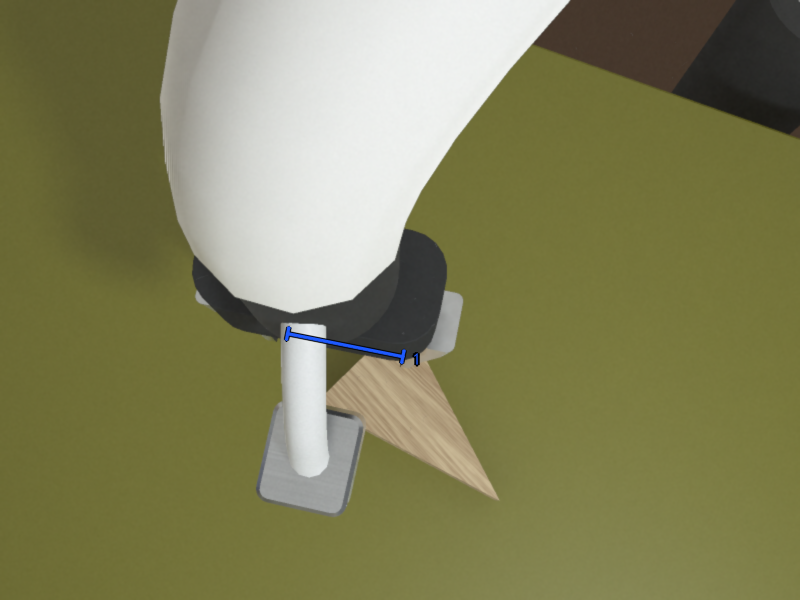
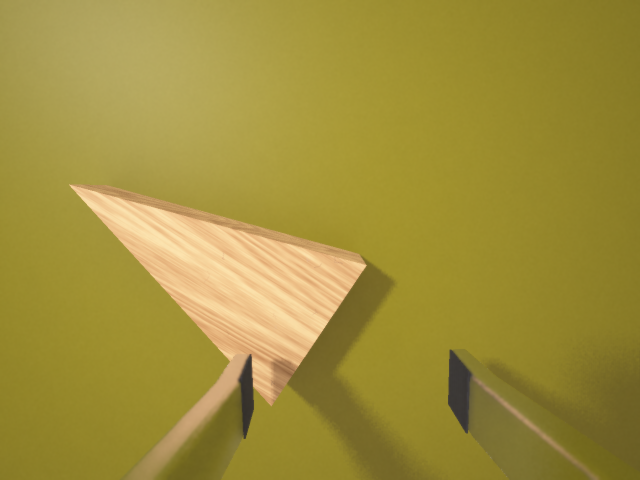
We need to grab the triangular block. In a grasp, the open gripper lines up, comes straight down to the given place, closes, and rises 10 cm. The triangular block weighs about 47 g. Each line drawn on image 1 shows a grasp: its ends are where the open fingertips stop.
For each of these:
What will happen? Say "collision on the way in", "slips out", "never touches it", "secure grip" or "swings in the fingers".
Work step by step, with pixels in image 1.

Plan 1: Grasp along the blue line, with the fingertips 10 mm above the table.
Open fingertips: [287, 333] and [402, 356]
Way in: a finger hits the triangular block at [407, 336].
Answer: collision on the way in
